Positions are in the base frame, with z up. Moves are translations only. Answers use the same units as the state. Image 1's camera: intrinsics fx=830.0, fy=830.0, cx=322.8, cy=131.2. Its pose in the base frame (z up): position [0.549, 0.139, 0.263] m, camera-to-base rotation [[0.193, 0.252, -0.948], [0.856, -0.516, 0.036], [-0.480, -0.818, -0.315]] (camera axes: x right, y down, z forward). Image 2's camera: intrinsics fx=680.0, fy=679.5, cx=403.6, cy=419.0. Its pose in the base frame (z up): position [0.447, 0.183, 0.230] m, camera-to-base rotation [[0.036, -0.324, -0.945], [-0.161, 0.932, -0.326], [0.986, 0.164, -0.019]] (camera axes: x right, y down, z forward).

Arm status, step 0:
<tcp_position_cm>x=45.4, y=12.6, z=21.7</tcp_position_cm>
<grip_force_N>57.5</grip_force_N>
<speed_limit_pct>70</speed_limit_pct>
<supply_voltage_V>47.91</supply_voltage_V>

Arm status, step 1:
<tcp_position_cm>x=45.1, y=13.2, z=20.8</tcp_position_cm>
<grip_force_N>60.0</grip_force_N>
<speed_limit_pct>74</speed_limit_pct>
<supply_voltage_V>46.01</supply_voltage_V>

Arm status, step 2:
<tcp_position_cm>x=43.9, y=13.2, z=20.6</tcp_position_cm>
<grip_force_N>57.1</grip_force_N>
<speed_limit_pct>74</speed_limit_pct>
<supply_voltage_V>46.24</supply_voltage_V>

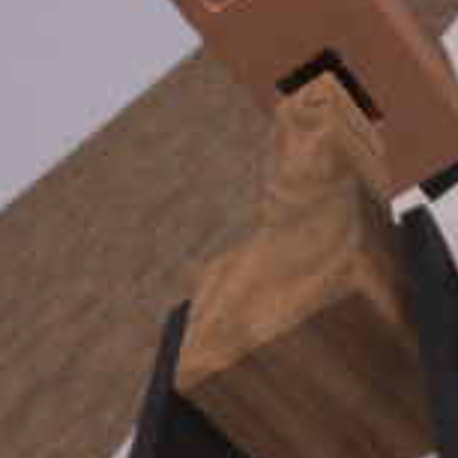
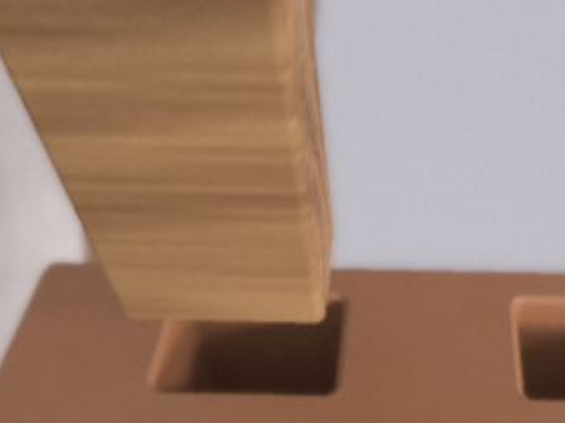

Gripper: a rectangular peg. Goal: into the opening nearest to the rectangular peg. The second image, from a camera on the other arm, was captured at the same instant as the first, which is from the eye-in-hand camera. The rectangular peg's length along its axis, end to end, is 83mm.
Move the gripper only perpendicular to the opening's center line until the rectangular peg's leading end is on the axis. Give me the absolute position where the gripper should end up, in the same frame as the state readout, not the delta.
x=43.9, y=13.2, z=20.6
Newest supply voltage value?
46.24 V
